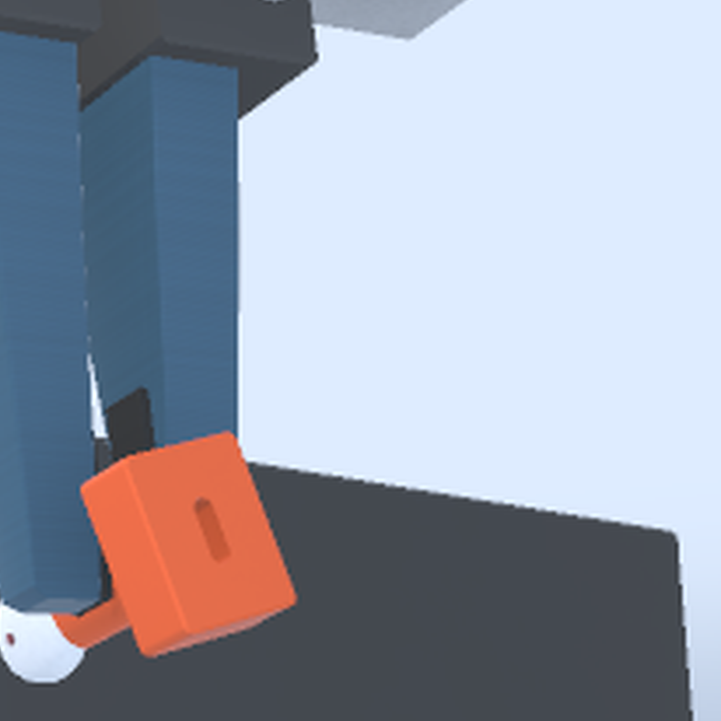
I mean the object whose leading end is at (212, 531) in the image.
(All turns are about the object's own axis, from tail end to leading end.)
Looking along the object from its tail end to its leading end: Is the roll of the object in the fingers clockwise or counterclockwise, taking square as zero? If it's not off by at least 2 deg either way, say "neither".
clockwise

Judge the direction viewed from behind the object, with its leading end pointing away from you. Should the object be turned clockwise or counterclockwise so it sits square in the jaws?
counterclockwise
